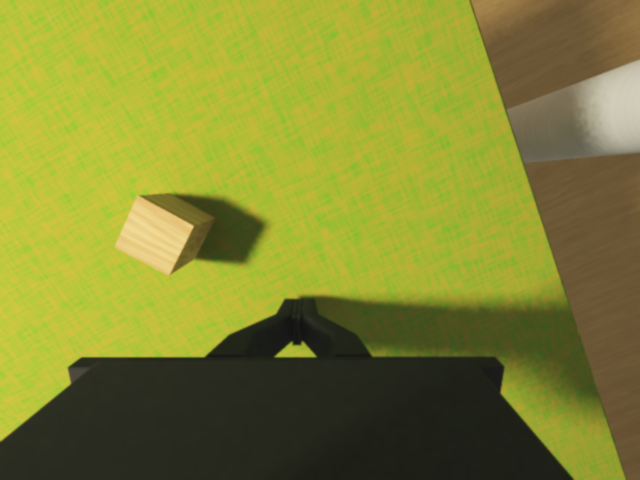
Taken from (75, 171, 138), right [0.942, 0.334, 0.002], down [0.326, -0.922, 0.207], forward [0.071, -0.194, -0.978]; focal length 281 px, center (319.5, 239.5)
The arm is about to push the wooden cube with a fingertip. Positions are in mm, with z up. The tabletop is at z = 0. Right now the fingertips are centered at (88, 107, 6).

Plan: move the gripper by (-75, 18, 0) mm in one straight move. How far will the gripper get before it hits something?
About 46 mm

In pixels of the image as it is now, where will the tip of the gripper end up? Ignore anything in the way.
(162, 228)

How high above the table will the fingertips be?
6 mm

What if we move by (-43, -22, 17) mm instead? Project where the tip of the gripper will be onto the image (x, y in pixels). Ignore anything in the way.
(192, 341)
